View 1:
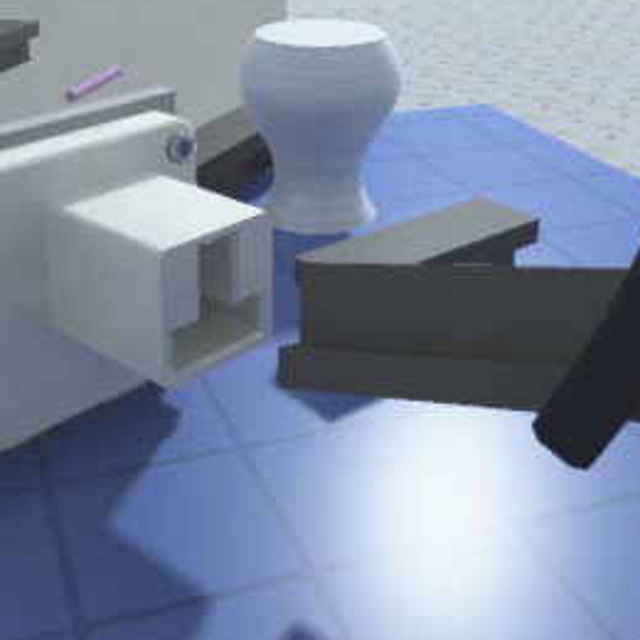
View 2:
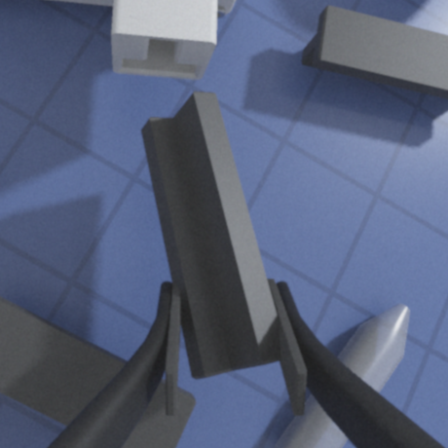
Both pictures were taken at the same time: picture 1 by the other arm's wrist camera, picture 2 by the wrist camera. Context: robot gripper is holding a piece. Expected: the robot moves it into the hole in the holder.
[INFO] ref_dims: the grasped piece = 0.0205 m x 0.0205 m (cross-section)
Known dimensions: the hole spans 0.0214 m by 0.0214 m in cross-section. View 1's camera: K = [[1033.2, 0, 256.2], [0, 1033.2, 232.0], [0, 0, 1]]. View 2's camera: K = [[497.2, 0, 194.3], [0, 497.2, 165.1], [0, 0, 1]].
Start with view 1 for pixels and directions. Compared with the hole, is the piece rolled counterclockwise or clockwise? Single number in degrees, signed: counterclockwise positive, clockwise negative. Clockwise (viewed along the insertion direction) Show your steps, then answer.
Across its tip, its midline runs from (306, 377) to (307, 266)
Matched to the hole, that would run from (315, 372) to (298, 269)
So it's rolled about 19° clockwise
=> -19
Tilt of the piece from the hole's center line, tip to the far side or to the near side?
near side
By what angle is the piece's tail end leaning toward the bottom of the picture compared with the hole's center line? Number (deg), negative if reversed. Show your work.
Tip at (307, 321)
30 mm back along its center line: (472, 330)
If it were straight, that would be at (453, 383)
The difference has a component of 57.2 px toward the top of the picture
At about 6.44 px/mm, that's 57.2 / 6.44 = 8.9 mm
Its tail end leans asin(8.9 / 30) = 17° that way, so its tip points toward the bottom of the picture
=> -17
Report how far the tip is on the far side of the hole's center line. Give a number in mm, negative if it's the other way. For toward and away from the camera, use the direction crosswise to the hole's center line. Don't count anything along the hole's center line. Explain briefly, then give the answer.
View 1: tip at (307, 321), hole at (219, 299)
View 2: tip at (187, 110), hole at (161, 58)
Let g be the gap along the axis, d the offset away from view 1's camera, and s the offset downward in view 1
s ≈ -2.5 mm
In view 1 it looks 15.4 mm out along the axis: 0.76 g + 0.65 d + 0.01 s = 15.4
In view 2 it looks 8.0 mm across the axis (right is positive): 0.78 d - 0.62 s = 8.0
Solving: g = 13.2 mm, d = 8.3 mm
=> 8.3
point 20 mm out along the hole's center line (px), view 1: (305, 337)
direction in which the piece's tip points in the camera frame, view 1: [-0.84, 0.00, 0.54]
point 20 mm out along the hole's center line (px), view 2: (157, 129)
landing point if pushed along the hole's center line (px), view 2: (189, 65)
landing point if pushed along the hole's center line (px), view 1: (252, 298)
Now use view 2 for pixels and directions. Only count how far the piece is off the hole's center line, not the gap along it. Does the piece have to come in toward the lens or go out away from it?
in
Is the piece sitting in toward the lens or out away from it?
out
